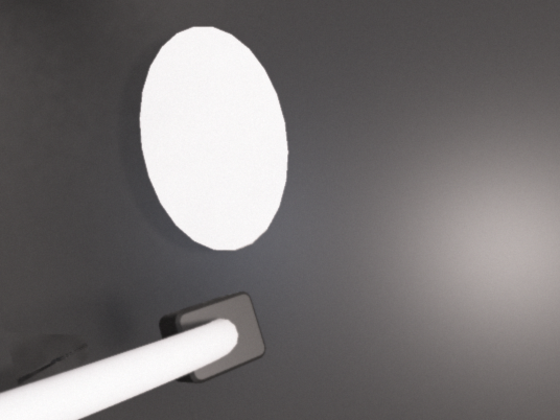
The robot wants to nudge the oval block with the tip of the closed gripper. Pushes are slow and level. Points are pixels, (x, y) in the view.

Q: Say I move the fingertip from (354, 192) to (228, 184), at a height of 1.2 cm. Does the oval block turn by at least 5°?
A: Yes
